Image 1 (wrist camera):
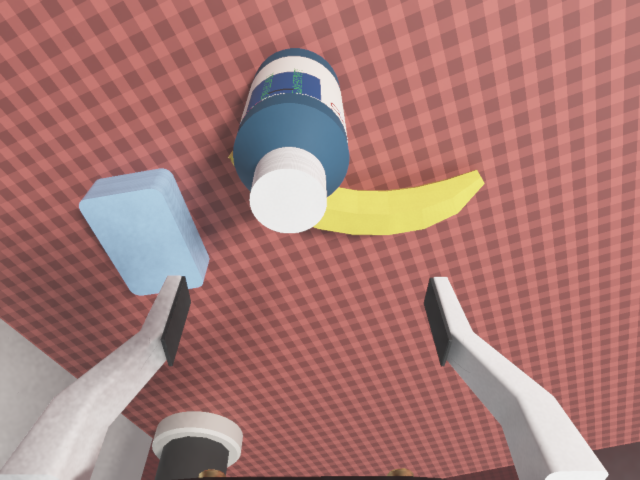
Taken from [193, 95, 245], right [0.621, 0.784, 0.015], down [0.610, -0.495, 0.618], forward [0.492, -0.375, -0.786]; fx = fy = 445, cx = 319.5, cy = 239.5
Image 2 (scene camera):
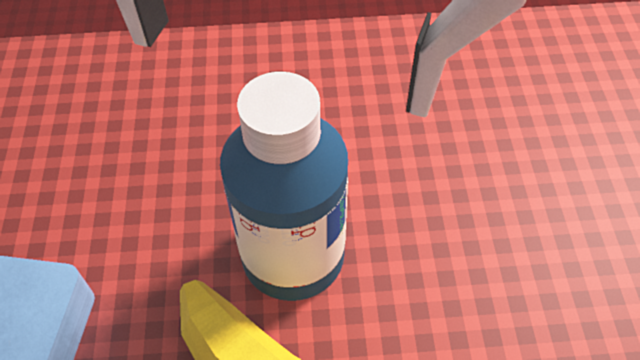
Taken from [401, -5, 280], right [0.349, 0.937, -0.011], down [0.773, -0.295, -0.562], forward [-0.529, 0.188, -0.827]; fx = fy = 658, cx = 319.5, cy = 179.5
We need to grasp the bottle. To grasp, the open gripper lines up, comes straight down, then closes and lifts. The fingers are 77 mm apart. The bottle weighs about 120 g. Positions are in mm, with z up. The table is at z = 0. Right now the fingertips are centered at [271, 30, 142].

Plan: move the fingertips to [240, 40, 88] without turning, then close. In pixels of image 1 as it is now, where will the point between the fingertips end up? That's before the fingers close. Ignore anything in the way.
[279, 130]

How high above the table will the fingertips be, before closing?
88 mm

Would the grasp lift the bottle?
No

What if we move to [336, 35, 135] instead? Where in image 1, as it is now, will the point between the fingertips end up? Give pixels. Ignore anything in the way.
[420, 362]

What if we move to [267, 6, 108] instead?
[256, 251]
